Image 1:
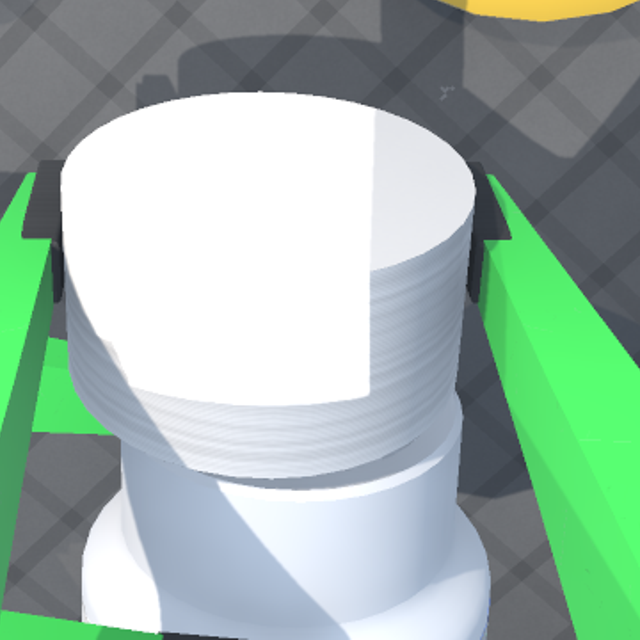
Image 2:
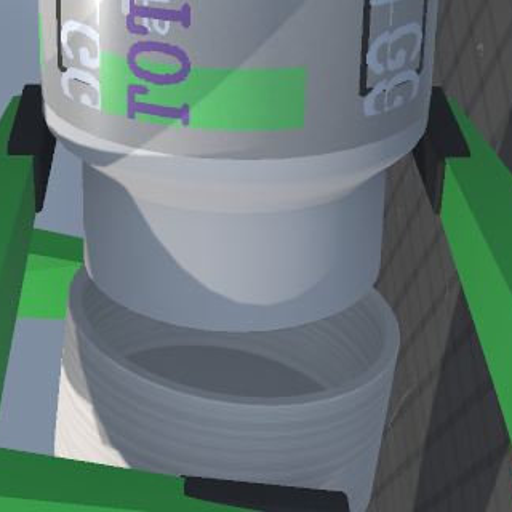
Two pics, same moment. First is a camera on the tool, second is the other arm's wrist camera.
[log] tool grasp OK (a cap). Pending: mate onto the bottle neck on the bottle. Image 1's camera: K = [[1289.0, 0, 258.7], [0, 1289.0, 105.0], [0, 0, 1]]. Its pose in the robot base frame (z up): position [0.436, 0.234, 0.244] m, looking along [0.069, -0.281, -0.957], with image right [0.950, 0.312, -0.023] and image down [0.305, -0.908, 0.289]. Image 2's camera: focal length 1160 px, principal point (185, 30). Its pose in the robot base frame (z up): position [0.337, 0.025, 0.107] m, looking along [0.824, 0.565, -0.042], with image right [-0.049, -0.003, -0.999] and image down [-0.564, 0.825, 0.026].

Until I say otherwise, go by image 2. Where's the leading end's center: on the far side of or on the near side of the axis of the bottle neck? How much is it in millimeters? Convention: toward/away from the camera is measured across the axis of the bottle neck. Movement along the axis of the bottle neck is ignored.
near side, 3.8 mm
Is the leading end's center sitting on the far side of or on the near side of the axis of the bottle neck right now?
near side
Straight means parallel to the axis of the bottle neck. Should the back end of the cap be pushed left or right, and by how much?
Right, 6°
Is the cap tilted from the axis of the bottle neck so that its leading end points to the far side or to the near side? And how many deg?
0°
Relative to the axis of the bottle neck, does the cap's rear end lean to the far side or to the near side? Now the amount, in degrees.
0°
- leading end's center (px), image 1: (263, 351)
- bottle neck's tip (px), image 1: (291, 394)
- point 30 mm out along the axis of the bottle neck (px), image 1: (298, 181)
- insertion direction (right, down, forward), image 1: [-0.02, 0.95, 0.31]
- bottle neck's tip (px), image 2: (231, 256)
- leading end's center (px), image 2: (234, 304)
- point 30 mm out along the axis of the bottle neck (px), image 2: (227, 424)
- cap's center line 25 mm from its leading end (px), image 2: (214, 444)
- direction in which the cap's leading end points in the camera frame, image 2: [0.11, -0.95, -0.30]
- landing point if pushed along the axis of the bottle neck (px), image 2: (234, 269)
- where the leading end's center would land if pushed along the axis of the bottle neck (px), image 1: (261, 392)
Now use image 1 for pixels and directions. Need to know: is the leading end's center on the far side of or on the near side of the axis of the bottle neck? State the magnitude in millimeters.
far side, 0.2 mm
